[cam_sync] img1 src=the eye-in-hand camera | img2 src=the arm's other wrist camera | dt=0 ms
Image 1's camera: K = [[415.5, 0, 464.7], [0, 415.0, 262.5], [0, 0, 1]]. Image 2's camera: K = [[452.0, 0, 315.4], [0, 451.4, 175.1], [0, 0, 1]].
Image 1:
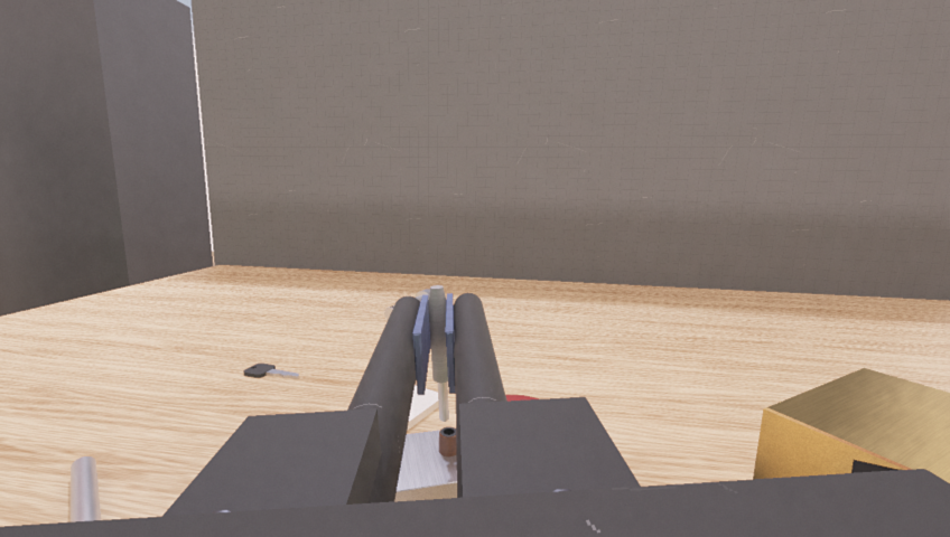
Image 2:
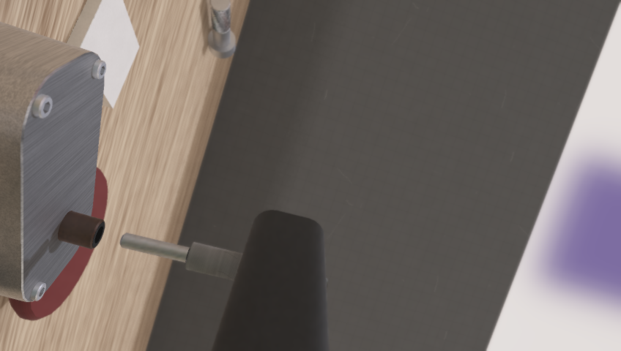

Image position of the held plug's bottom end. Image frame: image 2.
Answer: [122, 239]

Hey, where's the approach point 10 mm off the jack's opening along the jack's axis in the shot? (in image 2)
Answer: [136, 245]

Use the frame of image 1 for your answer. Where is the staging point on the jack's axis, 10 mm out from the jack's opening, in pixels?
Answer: [449, 409]

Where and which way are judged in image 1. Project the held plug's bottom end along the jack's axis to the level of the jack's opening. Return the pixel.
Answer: [444, 434]

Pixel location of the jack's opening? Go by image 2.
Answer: [98, 234]

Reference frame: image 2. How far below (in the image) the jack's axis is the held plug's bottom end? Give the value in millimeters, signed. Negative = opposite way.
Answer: 0

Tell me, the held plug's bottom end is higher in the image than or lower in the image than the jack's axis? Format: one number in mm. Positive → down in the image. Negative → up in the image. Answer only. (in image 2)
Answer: 0

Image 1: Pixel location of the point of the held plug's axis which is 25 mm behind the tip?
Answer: [441, 361]

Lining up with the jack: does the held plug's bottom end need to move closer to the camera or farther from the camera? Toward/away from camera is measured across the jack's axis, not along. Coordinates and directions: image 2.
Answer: farther

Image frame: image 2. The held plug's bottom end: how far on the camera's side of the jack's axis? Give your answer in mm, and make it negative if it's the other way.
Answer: 3

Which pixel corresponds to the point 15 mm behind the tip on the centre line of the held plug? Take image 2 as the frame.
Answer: [178, 253]

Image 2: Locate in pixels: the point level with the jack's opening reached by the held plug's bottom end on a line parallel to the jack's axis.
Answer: [96, 232]

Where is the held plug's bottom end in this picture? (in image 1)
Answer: [444, 419]

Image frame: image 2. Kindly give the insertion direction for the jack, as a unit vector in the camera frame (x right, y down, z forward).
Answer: [-0.95, -0.30, -0.12]

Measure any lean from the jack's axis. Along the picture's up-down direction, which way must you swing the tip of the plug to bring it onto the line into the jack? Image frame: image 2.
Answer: Upward

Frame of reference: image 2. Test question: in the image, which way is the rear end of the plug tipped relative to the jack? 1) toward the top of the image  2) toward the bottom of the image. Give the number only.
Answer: 1

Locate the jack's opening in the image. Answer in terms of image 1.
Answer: [448, 431]

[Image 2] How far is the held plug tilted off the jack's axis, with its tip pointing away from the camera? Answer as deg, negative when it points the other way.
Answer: 3

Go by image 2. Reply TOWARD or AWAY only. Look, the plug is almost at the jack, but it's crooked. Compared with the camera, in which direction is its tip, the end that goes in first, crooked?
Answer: AWAY

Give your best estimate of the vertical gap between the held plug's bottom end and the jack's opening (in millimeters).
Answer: 7

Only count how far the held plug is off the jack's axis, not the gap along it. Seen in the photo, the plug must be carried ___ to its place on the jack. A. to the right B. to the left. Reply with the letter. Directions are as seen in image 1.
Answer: A

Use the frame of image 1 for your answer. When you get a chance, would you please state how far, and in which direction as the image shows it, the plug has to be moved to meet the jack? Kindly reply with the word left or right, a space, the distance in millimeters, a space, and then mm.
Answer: right 2 mm
